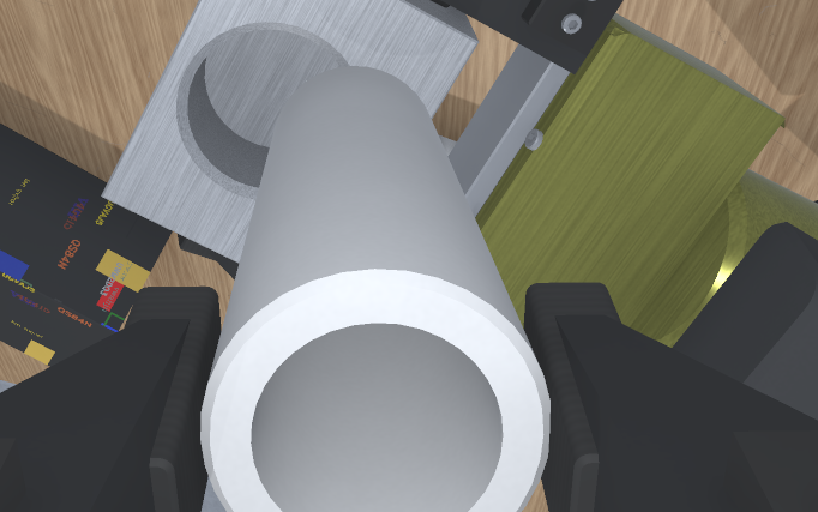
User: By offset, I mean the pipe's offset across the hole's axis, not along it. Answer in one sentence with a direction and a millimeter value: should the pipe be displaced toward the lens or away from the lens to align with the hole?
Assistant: It should be displaced 1 mm toward the lens.

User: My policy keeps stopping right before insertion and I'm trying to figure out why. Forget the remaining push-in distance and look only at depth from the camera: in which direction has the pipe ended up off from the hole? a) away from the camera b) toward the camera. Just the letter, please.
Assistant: a

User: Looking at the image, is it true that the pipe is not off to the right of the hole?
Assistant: No

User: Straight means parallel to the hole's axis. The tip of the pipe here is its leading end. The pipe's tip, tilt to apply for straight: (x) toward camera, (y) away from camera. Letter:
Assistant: x

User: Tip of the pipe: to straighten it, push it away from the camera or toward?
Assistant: Toward

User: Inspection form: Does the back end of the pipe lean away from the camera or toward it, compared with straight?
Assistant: The back end leans 6° toward the camera.
